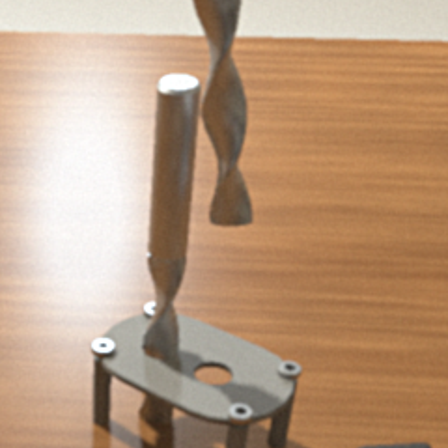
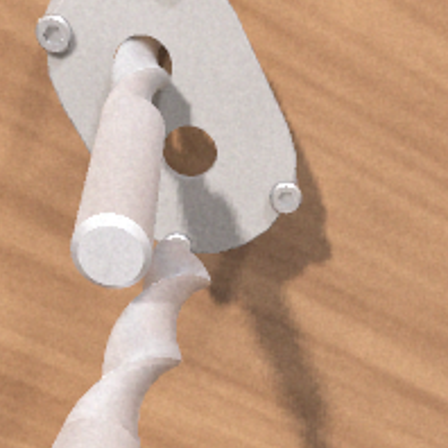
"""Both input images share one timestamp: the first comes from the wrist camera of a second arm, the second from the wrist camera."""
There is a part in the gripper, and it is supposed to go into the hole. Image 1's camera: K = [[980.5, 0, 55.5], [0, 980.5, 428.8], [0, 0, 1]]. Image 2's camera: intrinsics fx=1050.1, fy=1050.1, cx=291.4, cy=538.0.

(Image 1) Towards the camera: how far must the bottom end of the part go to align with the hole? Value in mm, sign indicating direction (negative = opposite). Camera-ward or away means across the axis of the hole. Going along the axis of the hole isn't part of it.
0.0
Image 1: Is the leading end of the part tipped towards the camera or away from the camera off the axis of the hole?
Away
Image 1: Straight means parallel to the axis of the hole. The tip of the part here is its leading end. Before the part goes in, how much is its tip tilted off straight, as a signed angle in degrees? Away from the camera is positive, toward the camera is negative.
+2°
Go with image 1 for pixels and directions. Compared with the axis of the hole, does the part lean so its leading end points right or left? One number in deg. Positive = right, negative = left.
9
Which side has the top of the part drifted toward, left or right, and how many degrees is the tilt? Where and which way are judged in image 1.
Left, 9°
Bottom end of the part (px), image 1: [231, 221]
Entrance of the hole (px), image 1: [213, 373]
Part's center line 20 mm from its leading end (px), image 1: [225, 137]
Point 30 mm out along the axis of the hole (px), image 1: [225, 268]
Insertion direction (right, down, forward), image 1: [0.01, 0.76, 0.64]
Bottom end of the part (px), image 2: [183, 263]
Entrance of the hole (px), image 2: [189, 153]
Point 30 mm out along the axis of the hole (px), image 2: [185, 227]
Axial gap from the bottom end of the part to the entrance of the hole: 42.0 mm
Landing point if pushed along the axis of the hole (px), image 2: [189, 153]
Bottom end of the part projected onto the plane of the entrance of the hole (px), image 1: [213, 373]
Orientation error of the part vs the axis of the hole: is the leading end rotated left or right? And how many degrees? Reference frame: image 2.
9 deg right
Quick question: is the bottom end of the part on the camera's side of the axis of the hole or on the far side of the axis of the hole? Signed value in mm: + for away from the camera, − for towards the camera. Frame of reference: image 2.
0.0
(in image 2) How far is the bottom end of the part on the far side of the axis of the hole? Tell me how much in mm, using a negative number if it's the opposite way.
0.0
